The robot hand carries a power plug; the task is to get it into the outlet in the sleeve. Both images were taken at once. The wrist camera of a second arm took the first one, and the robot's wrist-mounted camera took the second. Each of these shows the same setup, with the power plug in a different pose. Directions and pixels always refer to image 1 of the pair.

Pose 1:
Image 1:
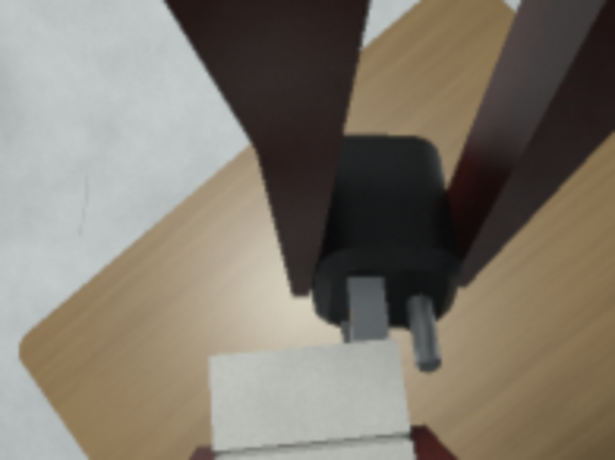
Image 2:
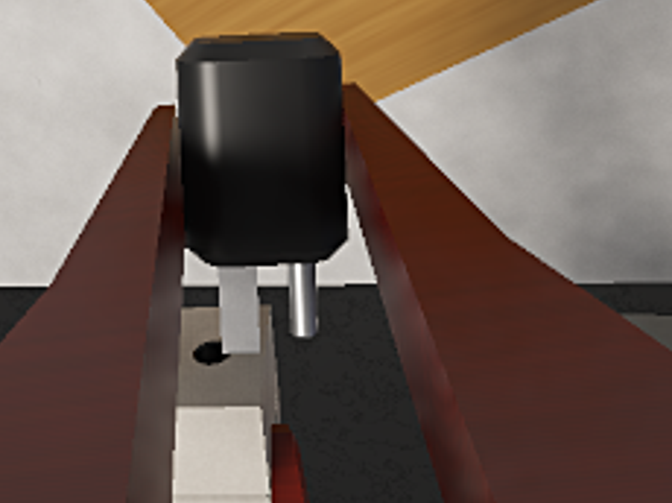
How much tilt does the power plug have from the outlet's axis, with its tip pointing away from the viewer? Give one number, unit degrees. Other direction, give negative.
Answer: -11

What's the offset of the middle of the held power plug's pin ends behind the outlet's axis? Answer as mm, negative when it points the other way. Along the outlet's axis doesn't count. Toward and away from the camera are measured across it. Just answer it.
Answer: 2

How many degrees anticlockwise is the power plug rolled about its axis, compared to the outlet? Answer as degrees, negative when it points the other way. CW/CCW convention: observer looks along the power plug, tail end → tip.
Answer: 6
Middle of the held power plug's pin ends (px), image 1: [396, 366]
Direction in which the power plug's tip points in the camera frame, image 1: [0.05, 0.79, -0.60]

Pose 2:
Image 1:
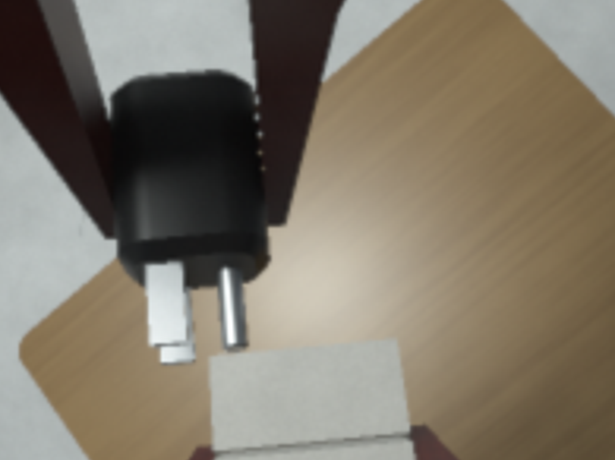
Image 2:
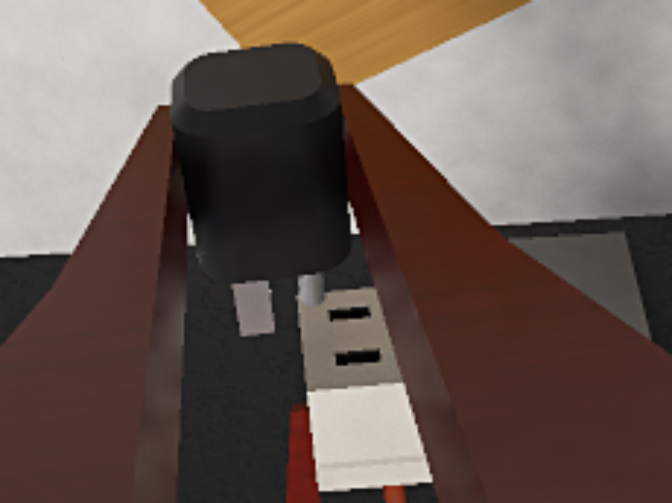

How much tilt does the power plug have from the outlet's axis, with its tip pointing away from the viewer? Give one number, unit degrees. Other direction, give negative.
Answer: 11

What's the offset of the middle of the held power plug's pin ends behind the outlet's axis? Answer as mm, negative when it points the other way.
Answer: 2

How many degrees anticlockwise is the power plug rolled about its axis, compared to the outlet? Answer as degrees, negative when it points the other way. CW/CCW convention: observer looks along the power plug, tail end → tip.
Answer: 2
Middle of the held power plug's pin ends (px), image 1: [202, 352]
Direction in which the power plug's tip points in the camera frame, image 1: [0.10, 0.96, -0.27]

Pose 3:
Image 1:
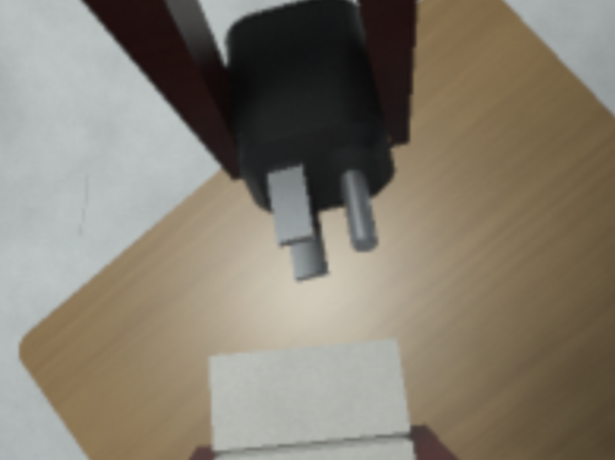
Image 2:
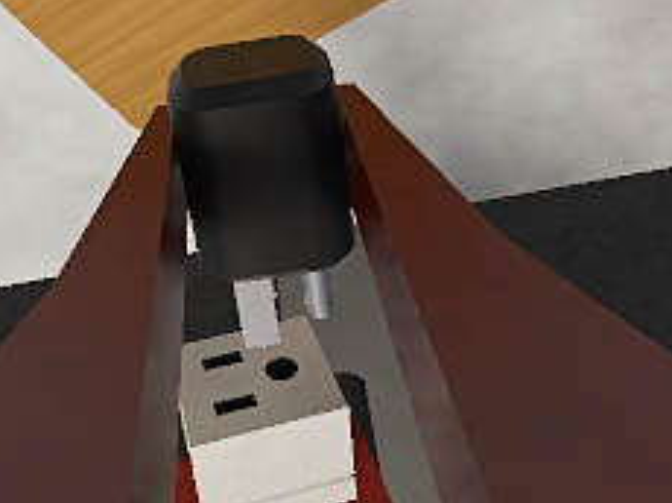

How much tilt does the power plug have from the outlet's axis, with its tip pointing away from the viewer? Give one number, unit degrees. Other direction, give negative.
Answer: 0

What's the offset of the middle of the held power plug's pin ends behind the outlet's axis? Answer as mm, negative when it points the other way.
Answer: -9

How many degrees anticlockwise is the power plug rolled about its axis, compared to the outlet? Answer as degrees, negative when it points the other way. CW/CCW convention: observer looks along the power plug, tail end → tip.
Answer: -11
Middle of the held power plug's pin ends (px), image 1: [332, 254]
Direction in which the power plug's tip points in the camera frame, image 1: [0.13, 0.89, -0.45]

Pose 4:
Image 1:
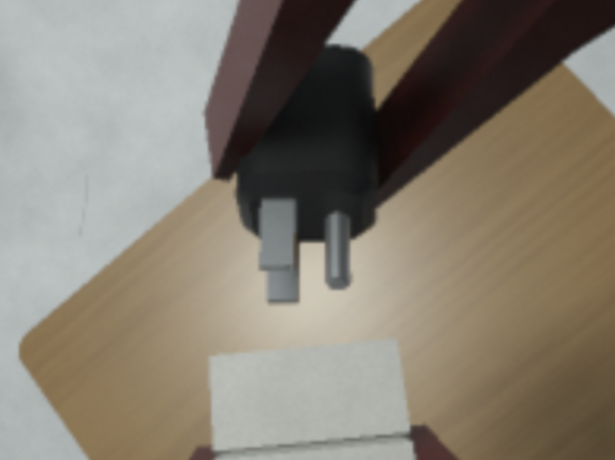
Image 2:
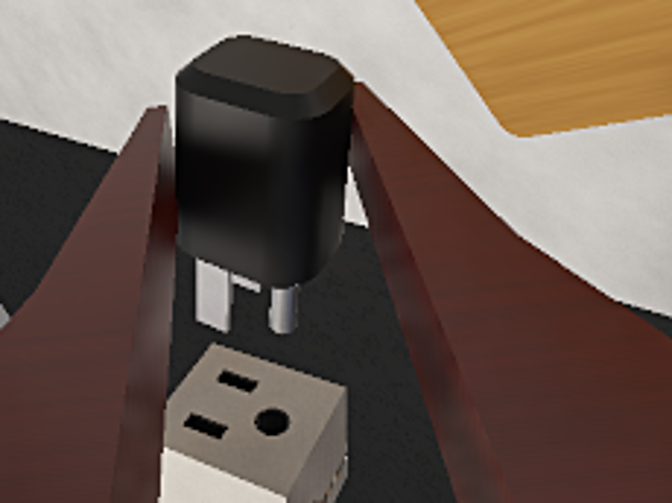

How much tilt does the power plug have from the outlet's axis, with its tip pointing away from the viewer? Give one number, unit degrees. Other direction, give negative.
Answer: 0

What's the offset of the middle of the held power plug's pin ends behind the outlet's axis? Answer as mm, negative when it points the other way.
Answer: 3

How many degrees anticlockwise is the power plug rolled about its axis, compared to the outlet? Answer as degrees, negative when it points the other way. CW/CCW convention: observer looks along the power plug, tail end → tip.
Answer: -1
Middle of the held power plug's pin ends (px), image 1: [306, 286]
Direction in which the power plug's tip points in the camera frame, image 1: [0.00, 0.89, -0.45]
